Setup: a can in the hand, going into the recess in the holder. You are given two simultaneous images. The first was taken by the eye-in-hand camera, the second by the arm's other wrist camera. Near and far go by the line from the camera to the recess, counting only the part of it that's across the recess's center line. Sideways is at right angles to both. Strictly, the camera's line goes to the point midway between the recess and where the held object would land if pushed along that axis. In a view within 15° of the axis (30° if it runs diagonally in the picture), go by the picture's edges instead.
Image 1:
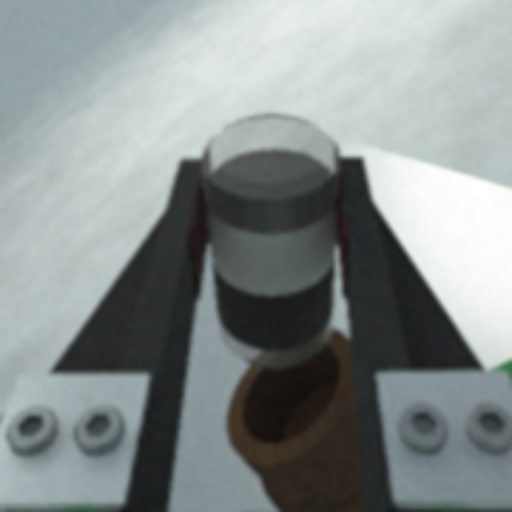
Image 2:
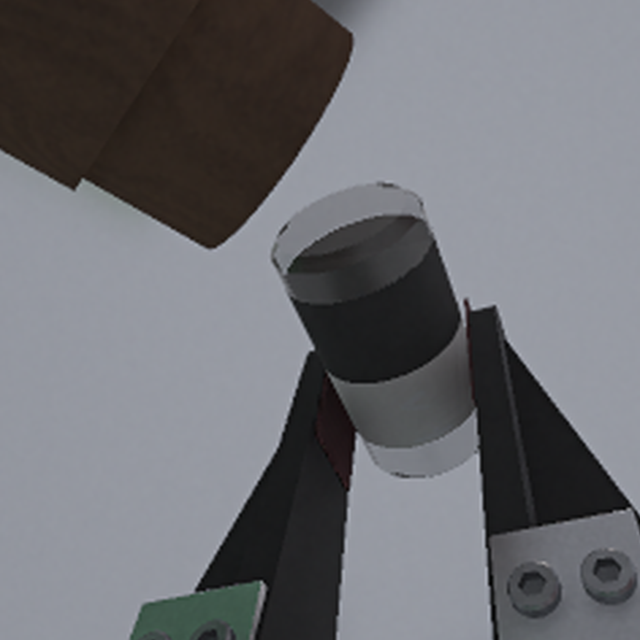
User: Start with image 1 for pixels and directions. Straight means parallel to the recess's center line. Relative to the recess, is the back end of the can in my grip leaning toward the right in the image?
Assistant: Yes
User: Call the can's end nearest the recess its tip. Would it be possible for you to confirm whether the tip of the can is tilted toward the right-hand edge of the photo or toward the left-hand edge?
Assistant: It is tilted toward the left-hand edge.
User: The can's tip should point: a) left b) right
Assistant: b
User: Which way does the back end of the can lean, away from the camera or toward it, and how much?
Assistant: Toward the camera, 23 degrees.
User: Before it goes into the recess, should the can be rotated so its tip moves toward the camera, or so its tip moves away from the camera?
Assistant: It should be rotated so its tip moves toward the camera.
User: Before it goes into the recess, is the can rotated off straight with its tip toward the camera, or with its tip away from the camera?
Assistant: It's rotated with its tip away from the camera.
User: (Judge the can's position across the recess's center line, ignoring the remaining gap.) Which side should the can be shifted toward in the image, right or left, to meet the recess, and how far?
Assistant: Left, 7.1 mm
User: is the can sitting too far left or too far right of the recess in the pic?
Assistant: too far right
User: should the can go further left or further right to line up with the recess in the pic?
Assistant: further left
